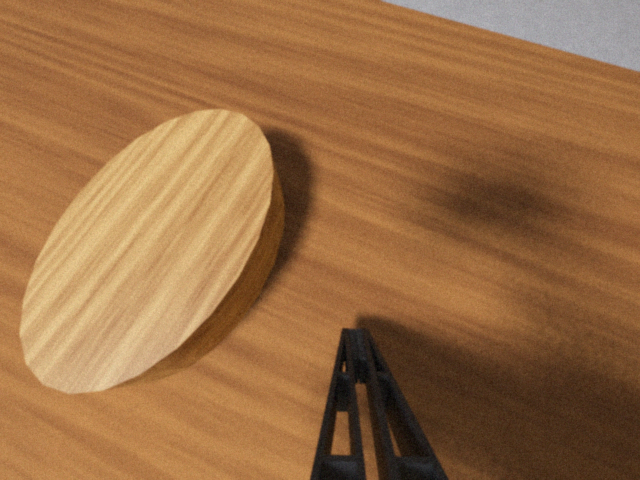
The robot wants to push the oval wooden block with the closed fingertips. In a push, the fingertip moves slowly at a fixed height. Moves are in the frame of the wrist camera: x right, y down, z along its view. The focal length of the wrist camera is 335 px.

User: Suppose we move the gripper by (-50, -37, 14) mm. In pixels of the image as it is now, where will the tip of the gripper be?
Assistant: (233, 243)

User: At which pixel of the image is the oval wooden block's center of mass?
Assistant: (176, 246)

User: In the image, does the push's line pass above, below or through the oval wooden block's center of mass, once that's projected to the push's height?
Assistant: Above it

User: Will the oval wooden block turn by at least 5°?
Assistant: Yes
